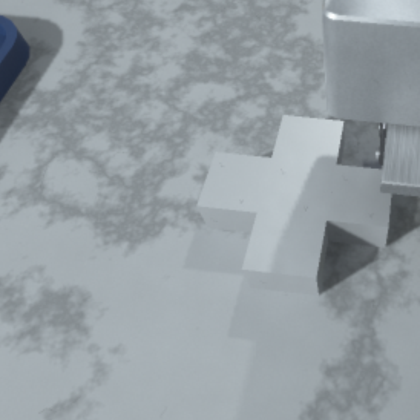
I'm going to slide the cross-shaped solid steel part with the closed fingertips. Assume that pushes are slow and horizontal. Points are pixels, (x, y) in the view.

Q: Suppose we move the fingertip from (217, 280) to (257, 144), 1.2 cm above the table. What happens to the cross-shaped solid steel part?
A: It slides, and turns clockwise by about 40° (seen from above).

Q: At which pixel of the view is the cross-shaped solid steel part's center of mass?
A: (299, 199)

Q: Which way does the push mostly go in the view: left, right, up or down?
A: up
